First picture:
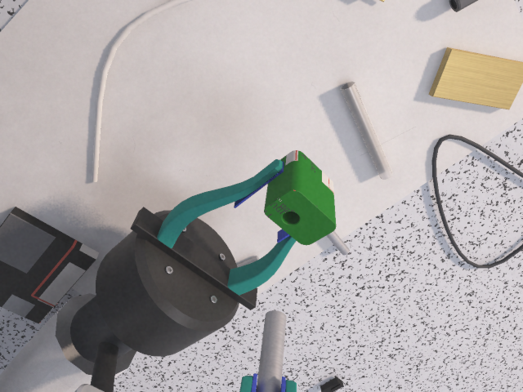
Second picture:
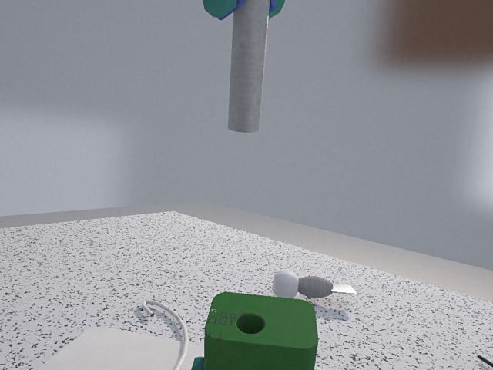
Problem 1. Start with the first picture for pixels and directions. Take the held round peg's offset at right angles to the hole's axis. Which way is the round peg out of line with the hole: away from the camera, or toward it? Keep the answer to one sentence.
It is out of line toward the camera.
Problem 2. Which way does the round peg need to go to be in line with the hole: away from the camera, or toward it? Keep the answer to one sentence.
It needs to go away from the camera.
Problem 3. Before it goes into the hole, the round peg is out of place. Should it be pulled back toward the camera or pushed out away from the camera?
Pushed out
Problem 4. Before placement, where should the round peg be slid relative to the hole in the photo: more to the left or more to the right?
It should be slid more to the right.
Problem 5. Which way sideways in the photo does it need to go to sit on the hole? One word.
right
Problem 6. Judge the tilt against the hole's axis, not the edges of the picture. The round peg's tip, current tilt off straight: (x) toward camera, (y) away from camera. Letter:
x
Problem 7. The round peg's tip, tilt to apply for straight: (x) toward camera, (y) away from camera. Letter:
y
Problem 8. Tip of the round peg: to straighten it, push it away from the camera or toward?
Away
